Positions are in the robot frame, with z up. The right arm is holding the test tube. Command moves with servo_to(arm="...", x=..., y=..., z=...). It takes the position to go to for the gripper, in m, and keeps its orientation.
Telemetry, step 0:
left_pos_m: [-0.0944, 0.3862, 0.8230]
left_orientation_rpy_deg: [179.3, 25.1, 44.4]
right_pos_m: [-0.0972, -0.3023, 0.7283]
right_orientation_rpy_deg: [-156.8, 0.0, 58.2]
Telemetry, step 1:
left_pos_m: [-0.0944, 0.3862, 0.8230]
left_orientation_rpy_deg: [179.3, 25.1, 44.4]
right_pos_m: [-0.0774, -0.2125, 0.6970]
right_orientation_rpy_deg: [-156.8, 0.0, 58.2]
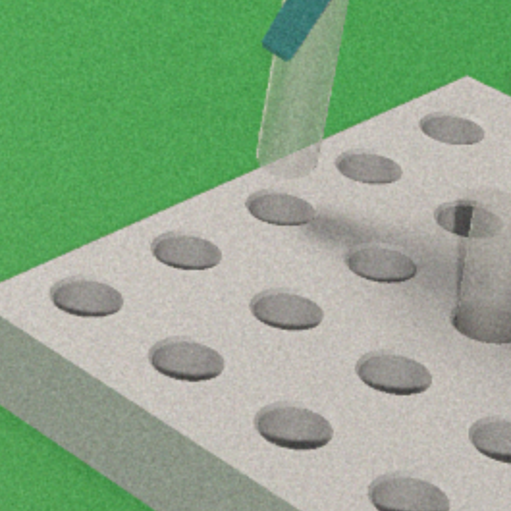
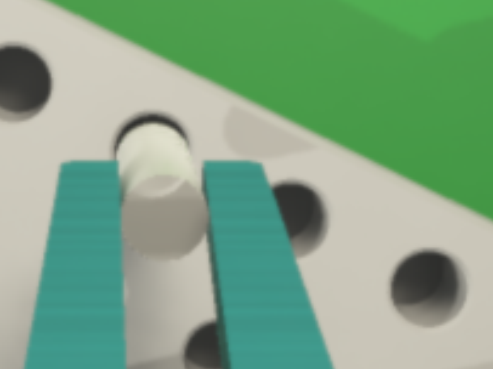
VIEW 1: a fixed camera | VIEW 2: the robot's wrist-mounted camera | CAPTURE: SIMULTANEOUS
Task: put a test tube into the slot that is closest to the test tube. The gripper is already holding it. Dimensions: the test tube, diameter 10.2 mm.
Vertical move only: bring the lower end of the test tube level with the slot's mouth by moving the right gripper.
servo_to(arm="right", x=-0.0774, y=-0.2125, z=0.6886)
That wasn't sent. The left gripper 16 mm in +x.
servo_to(arm="left", x=-0.0784, y=0.3862, z=0.8230)
